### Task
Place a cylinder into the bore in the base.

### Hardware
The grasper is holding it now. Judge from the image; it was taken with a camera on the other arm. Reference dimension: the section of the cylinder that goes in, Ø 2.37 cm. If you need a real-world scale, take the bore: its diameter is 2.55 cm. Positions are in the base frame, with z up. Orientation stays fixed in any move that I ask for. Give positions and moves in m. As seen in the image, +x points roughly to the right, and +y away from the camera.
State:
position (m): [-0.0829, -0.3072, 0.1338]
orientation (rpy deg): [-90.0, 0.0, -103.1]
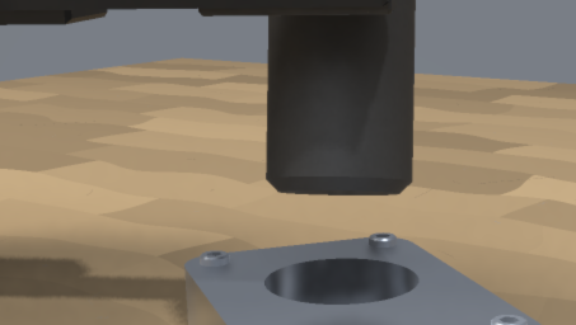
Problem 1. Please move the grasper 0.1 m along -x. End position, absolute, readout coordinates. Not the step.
[-0.1829, -0.3072, 0.1338]
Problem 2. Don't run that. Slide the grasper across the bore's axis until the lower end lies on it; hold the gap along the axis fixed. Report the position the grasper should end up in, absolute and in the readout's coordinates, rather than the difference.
[-0.0828, -0.3077, 0.1338]
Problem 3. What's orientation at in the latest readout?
[-90.0, 0.0, -103.1]
